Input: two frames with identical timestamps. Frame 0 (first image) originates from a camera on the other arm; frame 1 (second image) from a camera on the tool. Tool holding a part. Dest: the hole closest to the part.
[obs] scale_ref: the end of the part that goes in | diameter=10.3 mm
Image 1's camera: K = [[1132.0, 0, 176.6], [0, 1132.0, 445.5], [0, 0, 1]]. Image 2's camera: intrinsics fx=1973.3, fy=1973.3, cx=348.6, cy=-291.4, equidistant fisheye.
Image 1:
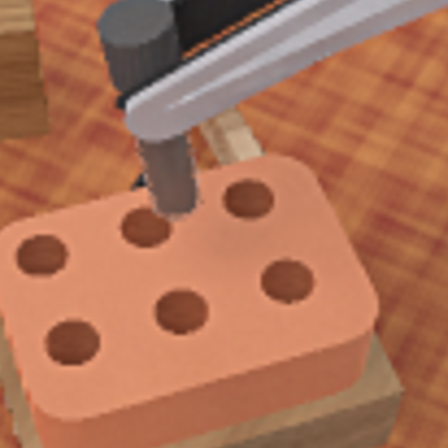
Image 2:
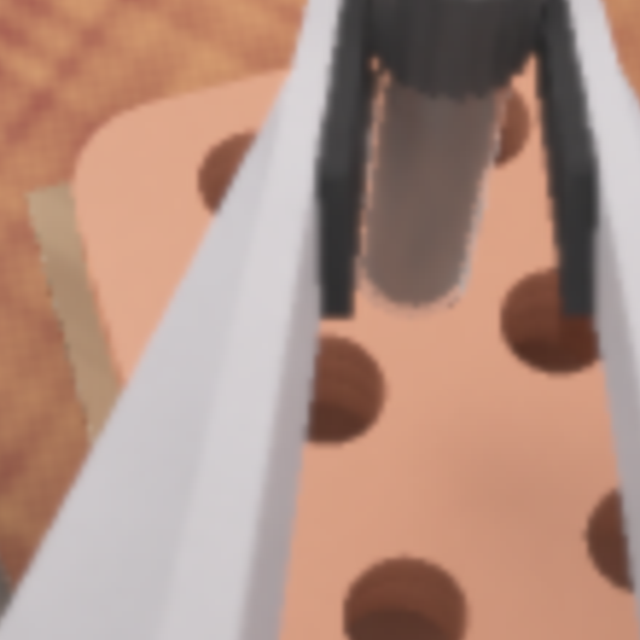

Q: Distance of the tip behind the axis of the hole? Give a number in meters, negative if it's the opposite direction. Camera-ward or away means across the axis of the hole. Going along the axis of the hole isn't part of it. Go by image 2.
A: 0.0011
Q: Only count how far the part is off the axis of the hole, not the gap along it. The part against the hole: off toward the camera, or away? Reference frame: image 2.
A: away
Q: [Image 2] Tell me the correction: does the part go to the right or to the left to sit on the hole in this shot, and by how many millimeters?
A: To the left, 6.7 millimeters
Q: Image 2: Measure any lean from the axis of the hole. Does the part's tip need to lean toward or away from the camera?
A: It needs to lean away from the camera.
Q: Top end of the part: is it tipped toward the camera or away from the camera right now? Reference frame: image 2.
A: away
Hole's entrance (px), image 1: (181, 311)
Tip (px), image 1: (177, 203)
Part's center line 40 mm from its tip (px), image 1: (139, 42)
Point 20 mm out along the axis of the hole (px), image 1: (180, 254)
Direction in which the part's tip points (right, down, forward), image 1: [0.16, 0.50, 0.85]
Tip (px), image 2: (409, 274)
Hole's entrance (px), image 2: (325, 389)
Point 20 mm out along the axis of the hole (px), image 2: (330, 311)
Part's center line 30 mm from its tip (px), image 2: (446, 60)
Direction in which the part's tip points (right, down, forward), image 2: [-0.07, 0.76, 0.65]
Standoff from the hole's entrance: 0.0275 m
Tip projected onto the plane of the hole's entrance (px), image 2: (393, 386)
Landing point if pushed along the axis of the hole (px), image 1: (179, 286)
